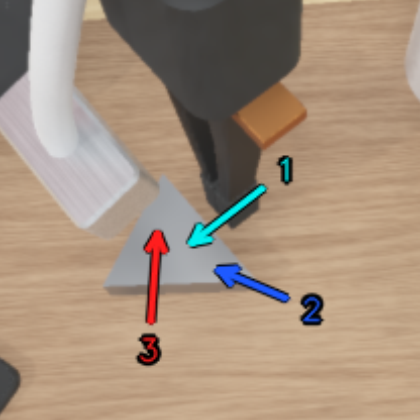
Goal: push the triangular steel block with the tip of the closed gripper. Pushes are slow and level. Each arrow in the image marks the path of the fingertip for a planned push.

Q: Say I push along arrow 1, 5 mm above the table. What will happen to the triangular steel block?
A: It slides along with almost no turn.
